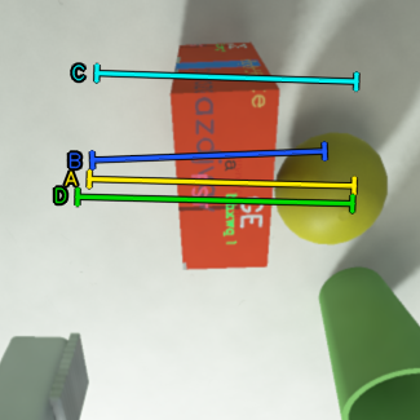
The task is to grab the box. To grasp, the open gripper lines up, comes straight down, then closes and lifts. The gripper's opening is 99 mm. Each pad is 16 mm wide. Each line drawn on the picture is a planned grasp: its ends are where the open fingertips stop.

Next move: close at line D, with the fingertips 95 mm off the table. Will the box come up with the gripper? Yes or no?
No
